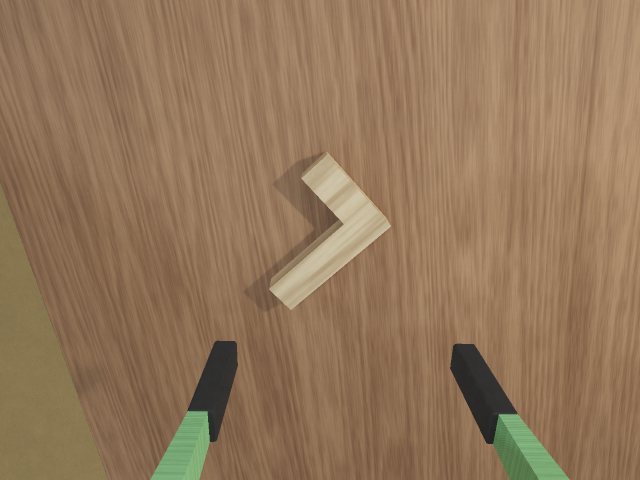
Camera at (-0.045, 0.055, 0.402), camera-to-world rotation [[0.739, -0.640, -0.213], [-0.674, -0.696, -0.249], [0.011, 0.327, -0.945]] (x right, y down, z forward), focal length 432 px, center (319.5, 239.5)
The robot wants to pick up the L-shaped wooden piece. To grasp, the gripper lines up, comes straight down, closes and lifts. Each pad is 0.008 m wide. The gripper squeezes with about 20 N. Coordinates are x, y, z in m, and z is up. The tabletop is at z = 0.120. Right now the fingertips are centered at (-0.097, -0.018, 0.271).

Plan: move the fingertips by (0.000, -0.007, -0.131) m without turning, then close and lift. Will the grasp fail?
Yes.

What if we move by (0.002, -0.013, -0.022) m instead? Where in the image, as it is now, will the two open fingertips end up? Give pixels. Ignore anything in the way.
(273, 339) and (458, 341)

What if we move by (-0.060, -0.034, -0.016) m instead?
(204, 462) and (377, 463)

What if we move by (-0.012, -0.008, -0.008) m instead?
(233, 373) and (430, 375)
